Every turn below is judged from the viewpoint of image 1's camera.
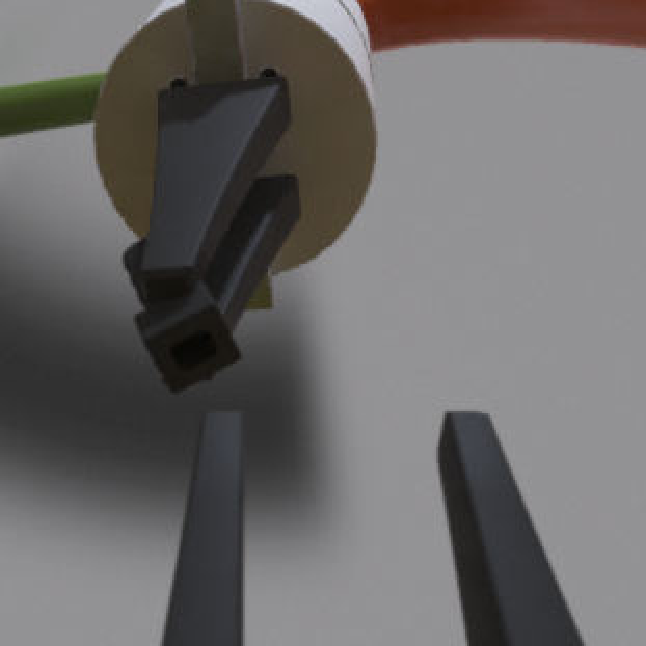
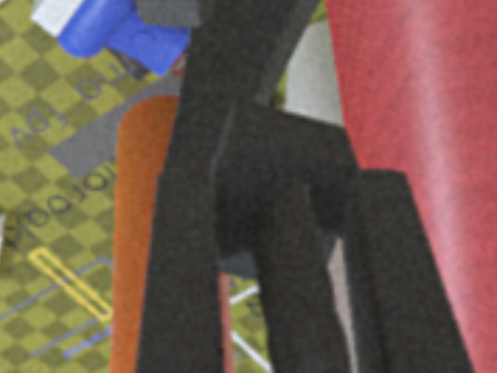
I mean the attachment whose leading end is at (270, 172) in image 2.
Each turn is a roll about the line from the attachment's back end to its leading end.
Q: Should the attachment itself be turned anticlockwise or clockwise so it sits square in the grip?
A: clockwise

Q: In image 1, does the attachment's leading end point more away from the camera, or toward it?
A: toward
